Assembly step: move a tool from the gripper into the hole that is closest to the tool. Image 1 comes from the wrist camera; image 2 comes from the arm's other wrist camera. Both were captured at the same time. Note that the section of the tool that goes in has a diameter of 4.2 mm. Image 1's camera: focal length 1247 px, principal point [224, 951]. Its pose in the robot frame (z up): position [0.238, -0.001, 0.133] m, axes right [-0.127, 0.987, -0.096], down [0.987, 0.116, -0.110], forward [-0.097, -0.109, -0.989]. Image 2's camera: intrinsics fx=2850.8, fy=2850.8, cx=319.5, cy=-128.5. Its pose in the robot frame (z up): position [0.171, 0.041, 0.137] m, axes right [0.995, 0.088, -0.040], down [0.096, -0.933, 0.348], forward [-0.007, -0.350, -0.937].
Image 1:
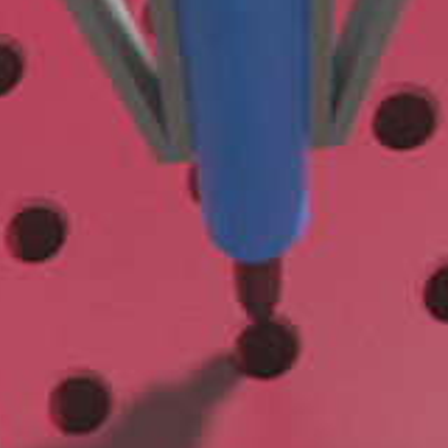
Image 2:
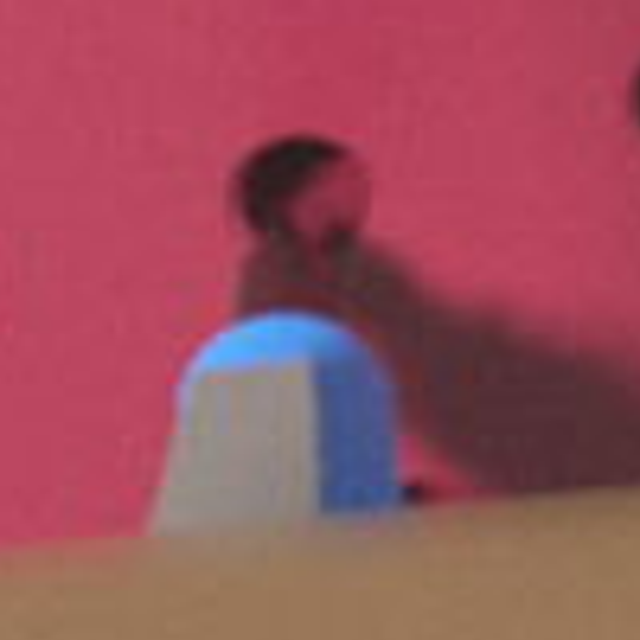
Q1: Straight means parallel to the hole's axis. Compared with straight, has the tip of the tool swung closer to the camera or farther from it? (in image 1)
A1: farther
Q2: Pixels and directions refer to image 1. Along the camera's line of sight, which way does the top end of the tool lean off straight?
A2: Toward the camera
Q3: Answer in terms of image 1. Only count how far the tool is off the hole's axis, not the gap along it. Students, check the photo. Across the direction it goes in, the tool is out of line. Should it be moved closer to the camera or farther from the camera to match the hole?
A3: Closer
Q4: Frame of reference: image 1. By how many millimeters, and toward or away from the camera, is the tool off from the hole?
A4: 1 mm away from the camera.
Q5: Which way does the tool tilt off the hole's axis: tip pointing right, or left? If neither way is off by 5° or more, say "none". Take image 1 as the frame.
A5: none
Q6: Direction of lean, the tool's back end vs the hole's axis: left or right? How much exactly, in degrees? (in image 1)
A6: Right, 1°
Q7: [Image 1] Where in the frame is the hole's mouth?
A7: [264, 346]
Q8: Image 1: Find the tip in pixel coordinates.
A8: [261, 329]
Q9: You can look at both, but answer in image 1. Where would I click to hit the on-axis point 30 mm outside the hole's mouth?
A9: [236, 89]
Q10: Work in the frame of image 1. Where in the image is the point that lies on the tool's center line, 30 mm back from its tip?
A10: [246, 88]
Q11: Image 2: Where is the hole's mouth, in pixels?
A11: [304, 204]
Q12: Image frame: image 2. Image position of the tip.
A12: [281, 221]
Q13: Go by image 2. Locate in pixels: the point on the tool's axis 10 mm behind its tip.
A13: [284, 327]
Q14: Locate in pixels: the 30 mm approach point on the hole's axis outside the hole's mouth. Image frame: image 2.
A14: [264, 605]
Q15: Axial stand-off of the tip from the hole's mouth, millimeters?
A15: 1 mm
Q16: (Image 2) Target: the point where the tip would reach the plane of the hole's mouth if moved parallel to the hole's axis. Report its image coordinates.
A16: [283, 208]
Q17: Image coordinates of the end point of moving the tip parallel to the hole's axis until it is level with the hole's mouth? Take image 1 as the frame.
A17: [262, 336]
